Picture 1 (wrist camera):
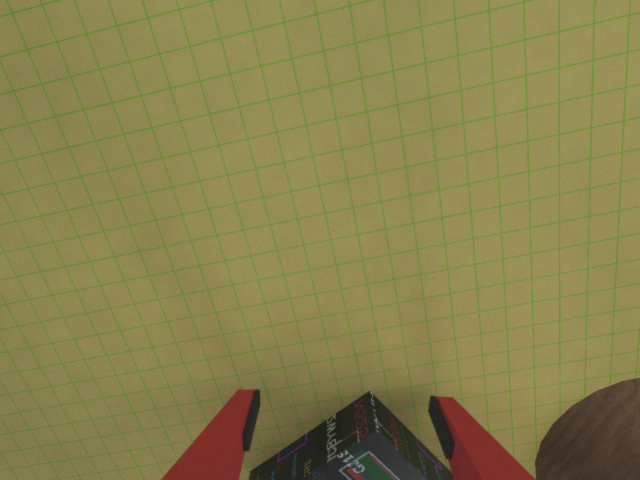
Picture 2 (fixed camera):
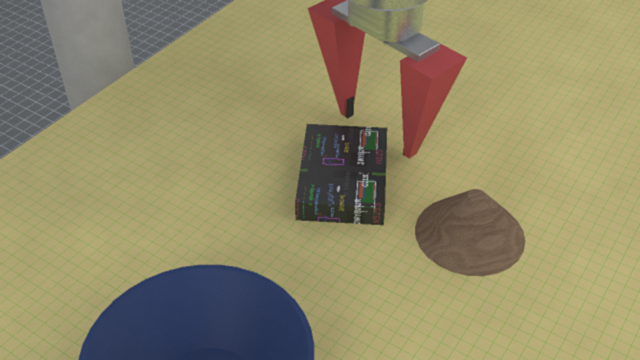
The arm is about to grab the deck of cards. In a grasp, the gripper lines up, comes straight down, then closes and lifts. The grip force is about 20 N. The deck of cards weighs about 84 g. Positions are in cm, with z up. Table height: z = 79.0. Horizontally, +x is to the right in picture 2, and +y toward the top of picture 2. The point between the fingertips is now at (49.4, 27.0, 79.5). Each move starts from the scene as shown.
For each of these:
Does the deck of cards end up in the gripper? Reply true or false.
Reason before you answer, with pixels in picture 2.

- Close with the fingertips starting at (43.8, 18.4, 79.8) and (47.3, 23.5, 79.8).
Open fingertips: (307, 206) and (353, 160)
Their height above the table: 0.8 cm
Way in: a finger hits the deck of cards at (310, 200).
Answer: false

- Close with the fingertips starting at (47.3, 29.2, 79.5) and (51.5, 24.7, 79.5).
Open fingertips: (350, 117) and (405, 153)
Their height above the table: 0.5 cm
Way in: clear.
The fingers overlap it by 1.3 cm from their tips.
They meet a corner or a slope.
That's too steep for friction to hold.
Answer: false
